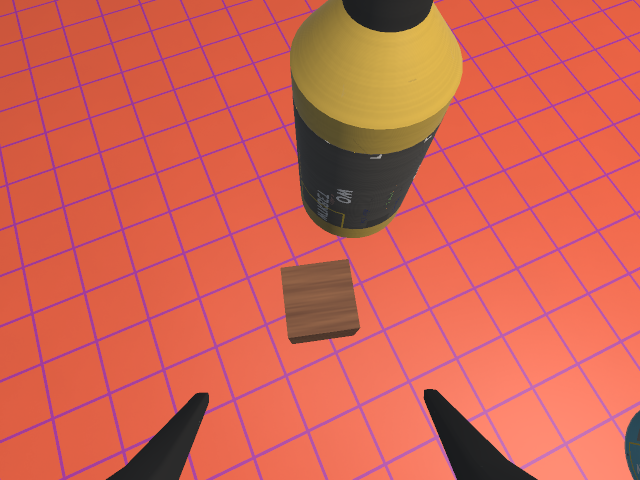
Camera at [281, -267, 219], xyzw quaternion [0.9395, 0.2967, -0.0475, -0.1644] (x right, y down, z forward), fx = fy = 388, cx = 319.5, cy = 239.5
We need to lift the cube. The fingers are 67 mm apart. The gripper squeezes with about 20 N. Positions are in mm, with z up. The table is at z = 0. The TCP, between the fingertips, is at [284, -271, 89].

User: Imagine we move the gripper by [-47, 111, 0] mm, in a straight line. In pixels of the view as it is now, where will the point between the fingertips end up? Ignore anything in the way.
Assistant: [379, 90]

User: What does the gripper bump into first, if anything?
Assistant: The bottle

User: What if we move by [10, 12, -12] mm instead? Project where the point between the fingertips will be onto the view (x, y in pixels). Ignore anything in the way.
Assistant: [360, 381]

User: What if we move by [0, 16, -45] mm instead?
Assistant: [337, 358]

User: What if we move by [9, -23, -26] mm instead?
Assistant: [300, 465]

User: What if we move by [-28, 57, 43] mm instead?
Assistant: [353, 145]

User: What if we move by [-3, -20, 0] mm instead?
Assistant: [272, 448]

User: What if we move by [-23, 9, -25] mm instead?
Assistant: [282, 335]

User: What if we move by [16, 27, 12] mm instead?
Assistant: [414, 350]
